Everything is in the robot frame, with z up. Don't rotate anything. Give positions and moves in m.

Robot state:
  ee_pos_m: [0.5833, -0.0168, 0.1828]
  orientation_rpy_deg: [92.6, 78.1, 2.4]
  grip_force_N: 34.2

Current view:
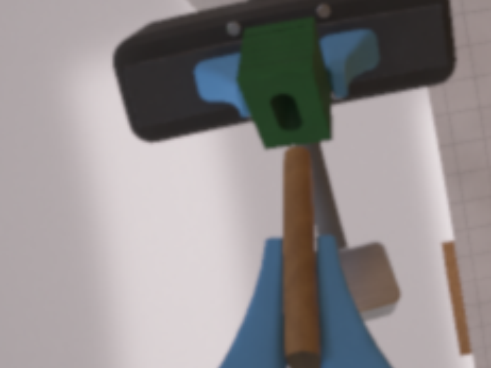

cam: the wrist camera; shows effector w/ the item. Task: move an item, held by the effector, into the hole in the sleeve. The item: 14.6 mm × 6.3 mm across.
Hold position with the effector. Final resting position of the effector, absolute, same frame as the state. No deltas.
[0.5833, -0.0168, 0.1828]
